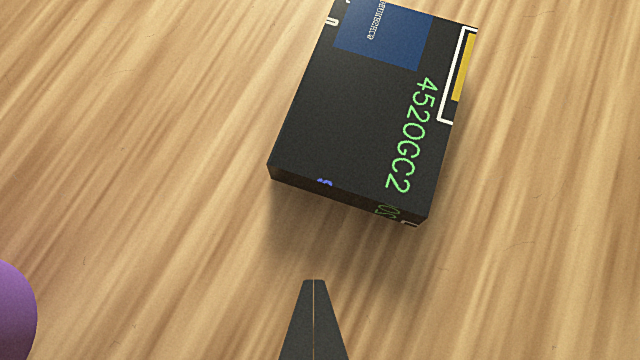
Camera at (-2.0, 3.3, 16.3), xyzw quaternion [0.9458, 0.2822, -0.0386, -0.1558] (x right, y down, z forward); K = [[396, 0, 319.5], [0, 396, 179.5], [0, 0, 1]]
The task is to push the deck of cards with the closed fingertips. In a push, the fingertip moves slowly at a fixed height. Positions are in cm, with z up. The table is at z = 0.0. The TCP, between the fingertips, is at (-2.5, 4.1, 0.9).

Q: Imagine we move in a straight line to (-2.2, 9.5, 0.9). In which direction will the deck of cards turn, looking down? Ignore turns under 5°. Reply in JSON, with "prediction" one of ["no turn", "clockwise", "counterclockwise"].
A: {"prediction": "counterclockwise"}
